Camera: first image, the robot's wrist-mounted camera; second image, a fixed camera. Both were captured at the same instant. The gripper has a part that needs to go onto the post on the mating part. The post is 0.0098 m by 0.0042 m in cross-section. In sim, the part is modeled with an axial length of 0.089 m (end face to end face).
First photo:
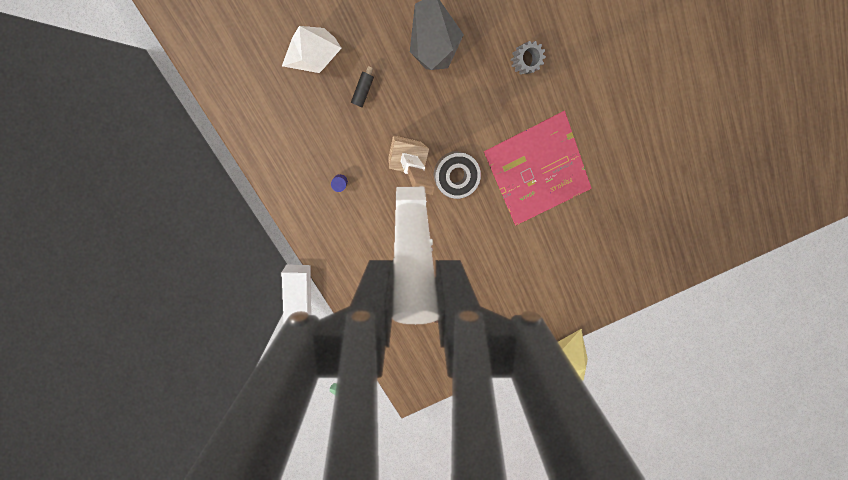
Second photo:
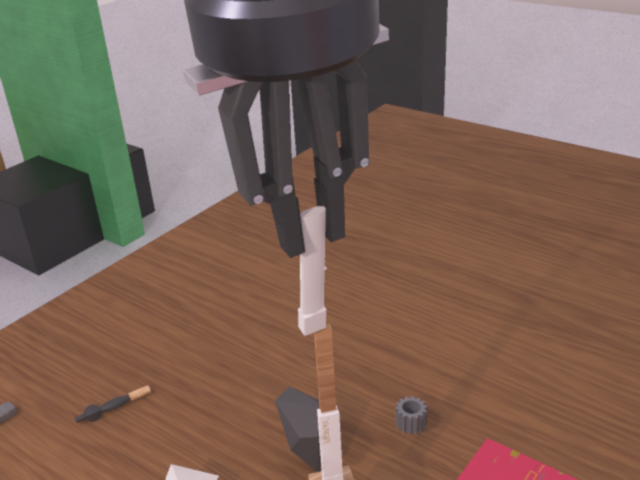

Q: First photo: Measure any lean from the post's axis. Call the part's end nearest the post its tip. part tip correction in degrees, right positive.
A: -2
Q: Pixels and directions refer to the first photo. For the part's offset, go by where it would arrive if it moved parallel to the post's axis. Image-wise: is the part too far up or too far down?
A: Too far down
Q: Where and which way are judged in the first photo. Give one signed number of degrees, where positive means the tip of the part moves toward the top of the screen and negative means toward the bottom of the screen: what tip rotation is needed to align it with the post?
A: -13
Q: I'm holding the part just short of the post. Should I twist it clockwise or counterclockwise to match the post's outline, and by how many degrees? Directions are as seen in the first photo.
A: Clockwise, 14 degrees.
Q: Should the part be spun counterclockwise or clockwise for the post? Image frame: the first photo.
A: Clockwise
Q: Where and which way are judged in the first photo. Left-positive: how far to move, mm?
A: -7.3 mm
